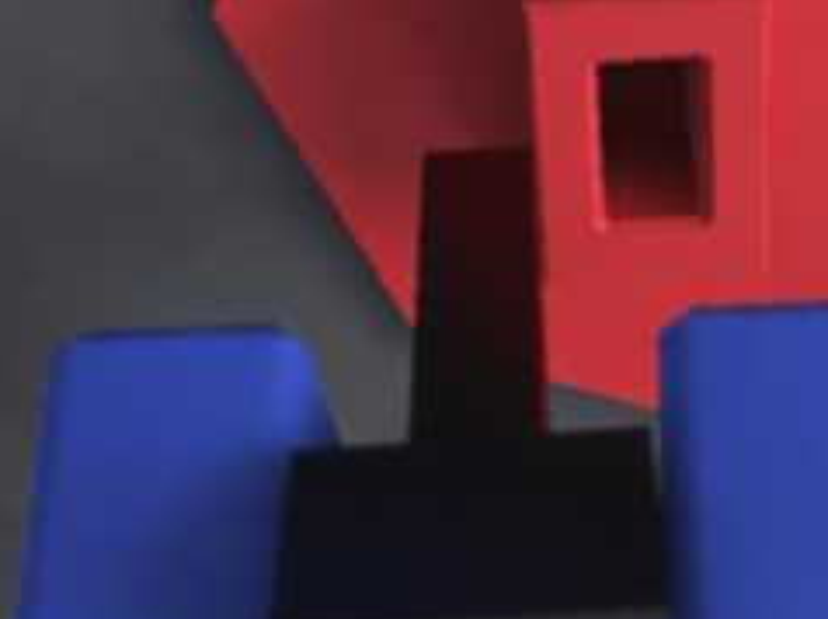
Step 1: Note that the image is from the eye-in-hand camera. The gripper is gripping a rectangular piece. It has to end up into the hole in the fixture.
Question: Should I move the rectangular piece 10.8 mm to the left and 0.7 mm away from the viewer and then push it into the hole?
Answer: Not yet. That move goes the wrong way. Shift the rectangular piece 10.8 mm to the right and 0.7 mm away from the viewer. Then guide it straight in.
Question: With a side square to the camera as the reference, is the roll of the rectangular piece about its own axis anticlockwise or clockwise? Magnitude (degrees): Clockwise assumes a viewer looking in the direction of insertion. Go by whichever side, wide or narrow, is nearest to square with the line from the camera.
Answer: 5° anticlockwise
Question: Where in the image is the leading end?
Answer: [485, 232]
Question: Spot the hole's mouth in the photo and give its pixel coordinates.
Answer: [652, 145]
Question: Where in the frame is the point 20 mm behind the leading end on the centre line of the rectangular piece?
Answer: [486, 426]
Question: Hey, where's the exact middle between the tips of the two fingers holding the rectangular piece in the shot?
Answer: [498, 397]
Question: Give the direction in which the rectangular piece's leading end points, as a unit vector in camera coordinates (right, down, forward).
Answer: [-0.07, -0.59, 0.81]
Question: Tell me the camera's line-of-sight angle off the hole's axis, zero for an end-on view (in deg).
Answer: 27
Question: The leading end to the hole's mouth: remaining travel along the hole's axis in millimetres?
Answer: 10.8 mm
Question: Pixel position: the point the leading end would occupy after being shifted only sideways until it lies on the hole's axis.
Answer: [665, 228]
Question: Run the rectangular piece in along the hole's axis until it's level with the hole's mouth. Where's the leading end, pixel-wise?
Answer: [484, 148]
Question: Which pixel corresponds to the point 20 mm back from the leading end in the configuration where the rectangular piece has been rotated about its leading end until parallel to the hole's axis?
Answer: [486, 426]
